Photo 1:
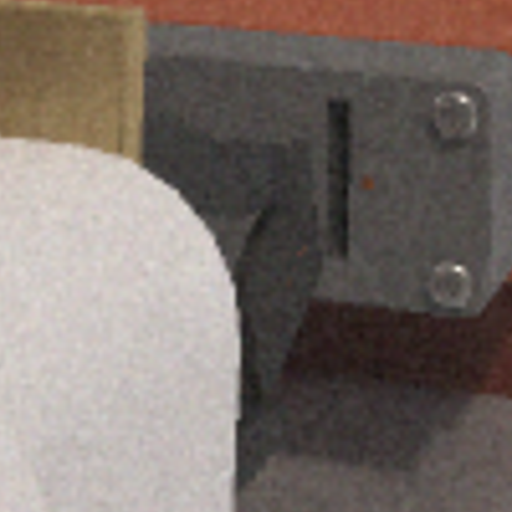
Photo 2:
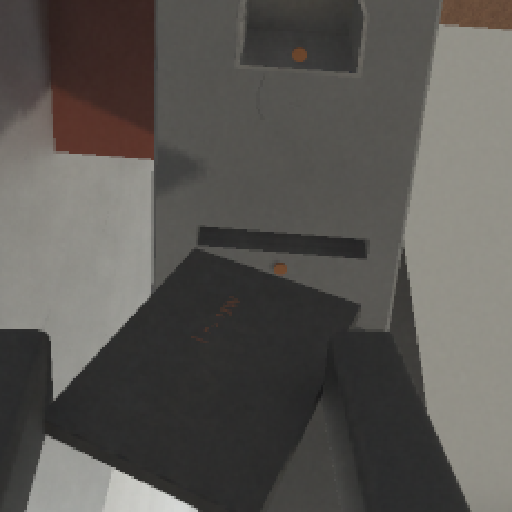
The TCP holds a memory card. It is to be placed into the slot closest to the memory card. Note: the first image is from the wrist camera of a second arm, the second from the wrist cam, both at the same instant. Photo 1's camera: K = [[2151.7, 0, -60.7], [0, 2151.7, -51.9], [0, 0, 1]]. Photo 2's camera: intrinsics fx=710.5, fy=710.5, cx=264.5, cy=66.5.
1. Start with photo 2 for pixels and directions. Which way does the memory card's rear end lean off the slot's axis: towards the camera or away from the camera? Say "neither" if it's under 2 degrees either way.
neither
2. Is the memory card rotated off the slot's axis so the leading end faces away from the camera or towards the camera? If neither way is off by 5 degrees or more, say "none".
none
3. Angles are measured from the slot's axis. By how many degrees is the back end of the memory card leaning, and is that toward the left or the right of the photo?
21.6°, toward the left.
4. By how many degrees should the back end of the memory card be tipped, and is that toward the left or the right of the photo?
21.6°, toward the right.
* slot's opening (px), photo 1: [338, 180]
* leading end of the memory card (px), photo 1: [309, 203]
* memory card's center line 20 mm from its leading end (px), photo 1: [272, 287]
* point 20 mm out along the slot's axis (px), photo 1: [300, 214]
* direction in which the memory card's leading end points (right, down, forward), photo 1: [0.40, -0.51, 0.77]
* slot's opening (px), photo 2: [282, 242]
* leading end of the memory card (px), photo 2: [274, 280]
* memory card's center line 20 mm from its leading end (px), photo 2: [201, 385]
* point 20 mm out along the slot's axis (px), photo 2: [279, 340]
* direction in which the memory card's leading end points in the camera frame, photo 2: [0.41, -0.32, 0.86]
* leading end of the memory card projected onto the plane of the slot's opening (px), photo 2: [276, 234]
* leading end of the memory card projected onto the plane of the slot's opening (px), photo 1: [329, 185]
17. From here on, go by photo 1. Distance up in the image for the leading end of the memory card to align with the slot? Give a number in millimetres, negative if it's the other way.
1.0
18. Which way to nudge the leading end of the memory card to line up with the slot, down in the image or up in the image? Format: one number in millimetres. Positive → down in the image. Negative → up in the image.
-1.0
